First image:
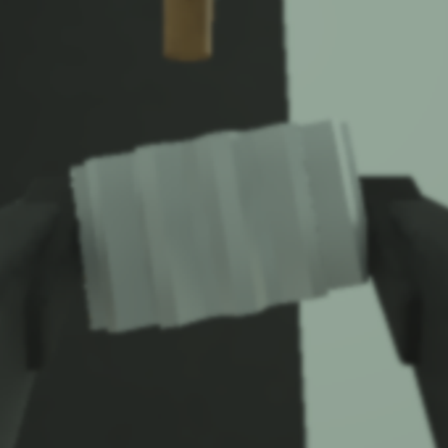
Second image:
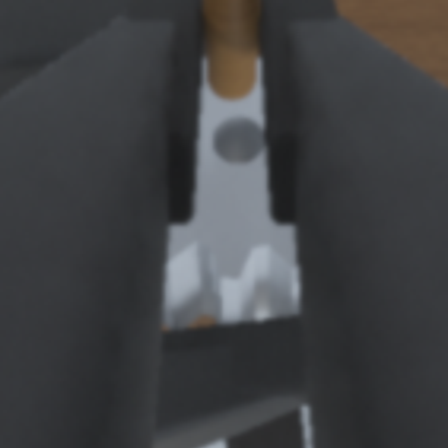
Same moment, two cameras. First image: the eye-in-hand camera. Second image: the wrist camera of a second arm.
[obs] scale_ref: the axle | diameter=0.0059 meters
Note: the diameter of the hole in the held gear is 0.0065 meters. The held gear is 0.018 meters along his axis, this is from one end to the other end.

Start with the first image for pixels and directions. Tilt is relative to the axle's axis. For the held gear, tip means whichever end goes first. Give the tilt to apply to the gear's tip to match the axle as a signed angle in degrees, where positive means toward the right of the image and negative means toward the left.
+9°
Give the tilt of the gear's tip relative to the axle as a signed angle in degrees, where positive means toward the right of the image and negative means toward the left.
-9°
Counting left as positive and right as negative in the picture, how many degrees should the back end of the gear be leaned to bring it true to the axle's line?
9°
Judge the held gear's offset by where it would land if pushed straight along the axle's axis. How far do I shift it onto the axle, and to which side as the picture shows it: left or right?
3 mm to the left
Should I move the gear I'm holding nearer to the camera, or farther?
I should move it nearer.
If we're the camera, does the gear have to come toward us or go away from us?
toward us
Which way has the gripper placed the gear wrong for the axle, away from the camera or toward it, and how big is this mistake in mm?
Away from the camera, 1 mm.
